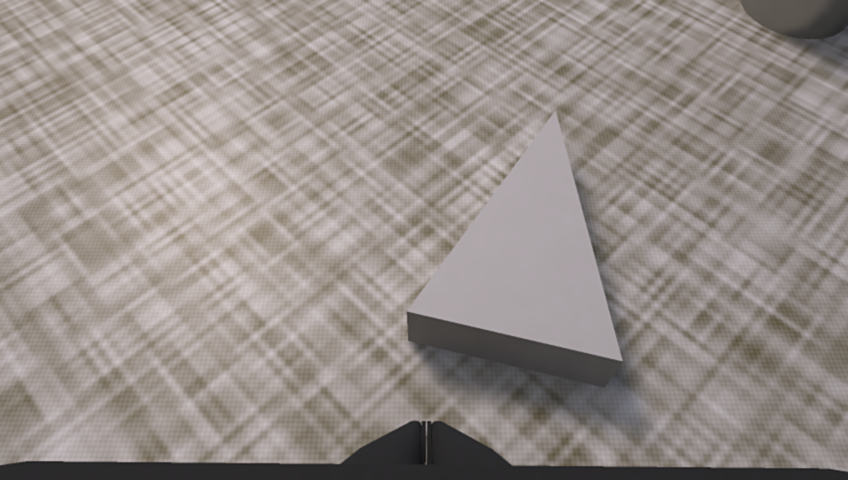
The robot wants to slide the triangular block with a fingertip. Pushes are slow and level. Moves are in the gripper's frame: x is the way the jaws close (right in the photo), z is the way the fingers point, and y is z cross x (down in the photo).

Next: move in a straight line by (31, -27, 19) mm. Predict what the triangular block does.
It slides, and turns counterclockwise by about 10° (seen from above).
